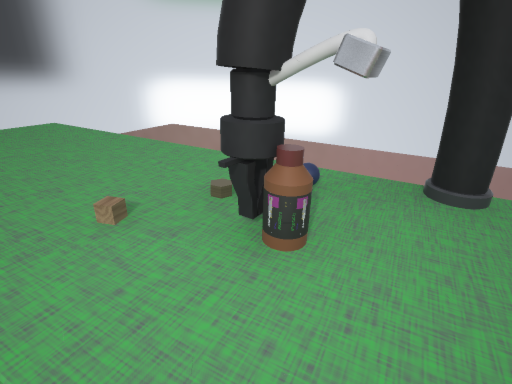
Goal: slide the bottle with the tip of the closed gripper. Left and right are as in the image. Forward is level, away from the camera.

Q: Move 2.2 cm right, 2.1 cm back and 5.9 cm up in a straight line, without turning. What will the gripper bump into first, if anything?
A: The bottle
